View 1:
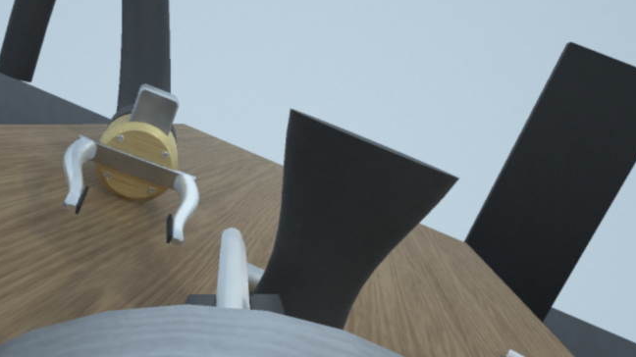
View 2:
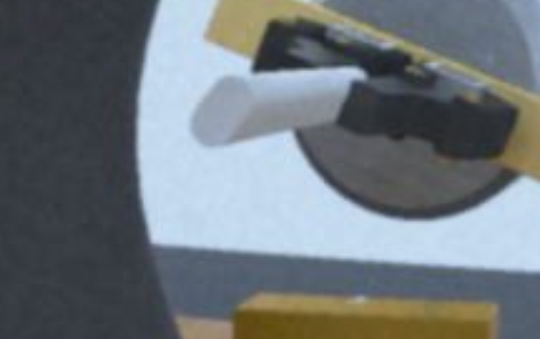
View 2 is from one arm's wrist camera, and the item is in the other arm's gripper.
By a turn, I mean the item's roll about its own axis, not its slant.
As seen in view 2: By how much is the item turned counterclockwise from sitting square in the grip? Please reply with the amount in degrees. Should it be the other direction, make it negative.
-18

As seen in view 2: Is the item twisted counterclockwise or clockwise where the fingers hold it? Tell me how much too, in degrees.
18° clockwise

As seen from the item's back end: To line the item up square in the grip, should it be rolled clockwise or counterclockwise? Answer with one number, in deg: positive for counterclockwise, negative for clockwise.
-18

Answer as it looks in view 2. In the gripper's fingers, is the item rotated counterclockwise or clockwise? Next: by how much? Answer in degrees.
18° clockwise
